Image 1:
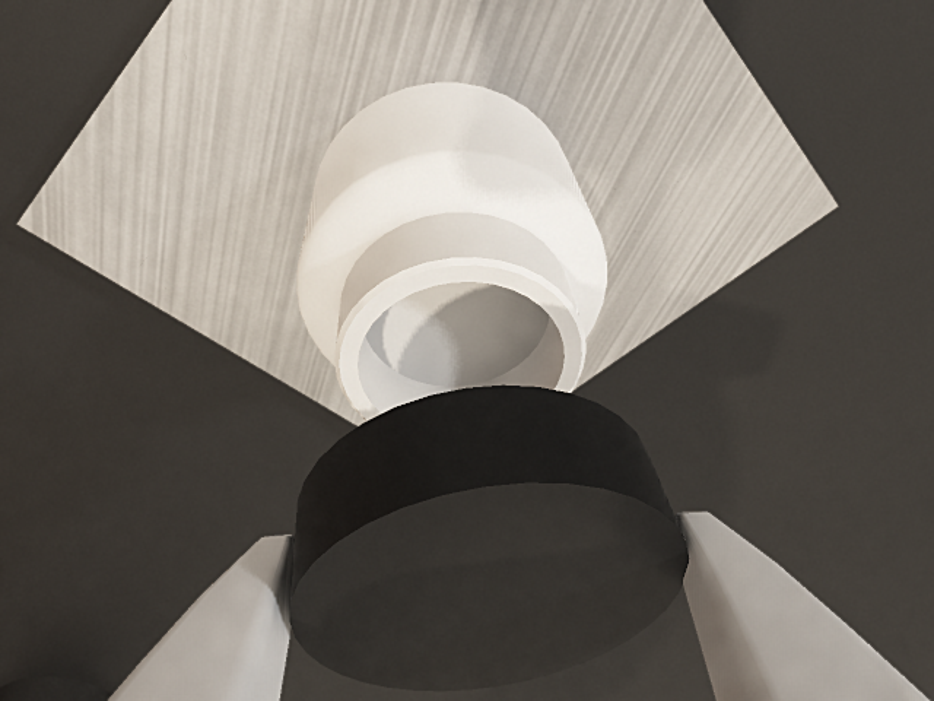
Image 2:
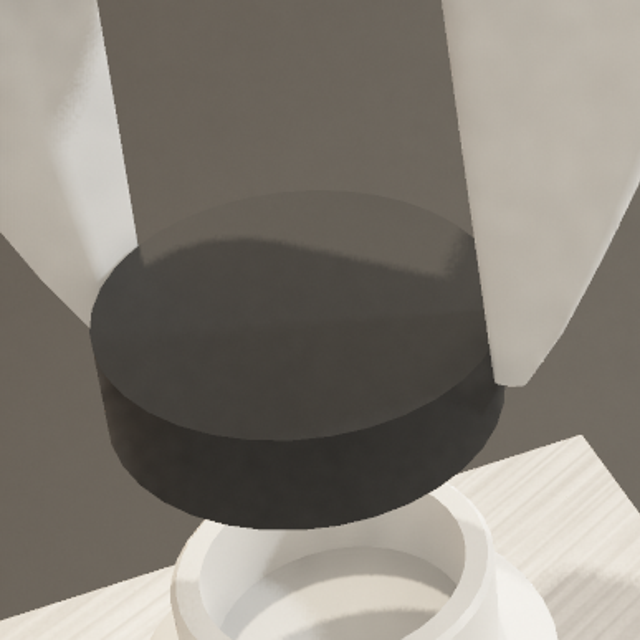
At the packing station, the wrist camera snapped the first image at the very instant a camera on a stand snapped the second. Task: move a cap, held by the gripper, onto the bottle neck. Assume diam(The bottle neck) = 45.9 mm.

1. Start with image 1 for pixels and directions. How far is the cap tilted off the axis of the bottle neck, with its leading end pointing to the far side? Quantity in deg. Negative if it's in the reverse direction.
-2
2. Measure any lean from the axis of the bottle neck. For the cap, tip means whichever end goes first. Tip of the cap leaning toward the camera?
Yes
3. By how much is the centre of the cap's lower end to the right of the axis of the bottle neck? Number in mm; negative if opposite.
0.0
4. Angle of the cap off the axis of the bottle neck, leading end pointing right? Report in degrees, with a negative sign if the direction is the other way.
-3
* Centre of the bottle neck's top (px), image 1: (462, 367)
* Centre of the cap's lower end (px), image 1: (477, 509)
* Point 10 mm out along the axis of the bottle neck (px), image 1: (466, 406)
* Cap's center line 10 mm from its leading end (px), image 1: (488, 571)
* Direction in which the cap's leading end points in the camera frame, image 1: [-0.13, -0.66, 0.74]
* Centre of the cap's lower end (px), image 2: (310, 391)
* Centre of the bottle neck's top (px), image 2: (334, 561)
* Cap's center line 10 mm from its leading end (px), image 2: (305, 333)
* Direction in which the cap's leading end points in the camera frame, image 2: [-0.07, 0.81, 0.58]
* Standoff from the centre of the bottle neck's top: 31.3 mm
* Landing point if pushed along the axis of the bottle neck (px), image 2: (334, 562)
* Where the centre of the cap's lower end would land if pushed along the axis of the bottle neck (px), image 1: (462, 368)
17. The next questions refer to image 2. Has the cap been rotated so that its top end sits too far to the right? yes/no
yes
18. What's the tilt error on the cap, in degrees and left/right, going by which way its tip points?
2° left
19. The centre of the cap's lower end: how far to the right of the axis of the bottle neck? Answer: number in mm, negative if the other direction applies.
0.0
